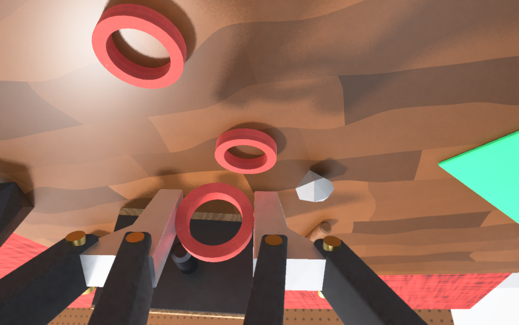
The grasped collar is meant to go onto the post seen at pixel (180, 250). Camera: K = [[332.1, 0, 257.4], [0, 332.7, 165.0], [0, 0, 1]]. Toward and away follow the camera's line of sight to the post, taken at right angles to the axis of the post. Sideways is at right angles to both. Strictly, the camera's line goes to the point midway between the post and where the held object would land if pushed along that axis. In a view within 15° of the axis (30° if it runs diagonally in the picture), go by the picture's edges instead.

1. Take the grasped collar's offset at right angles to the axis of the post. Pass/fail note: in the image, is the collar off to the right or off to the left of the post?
Off to the right
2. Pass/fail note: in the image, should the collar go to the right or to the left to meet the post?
To the left
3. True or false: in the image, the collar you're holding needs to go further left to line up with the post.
True
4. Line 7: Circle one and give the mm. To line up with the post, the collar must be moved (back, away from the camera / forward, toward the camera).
Back, away from the camera, 16 mm
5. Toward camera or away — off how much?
16 mm toward the camera.
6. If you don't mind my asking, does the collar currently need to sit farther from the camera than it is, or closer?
farther
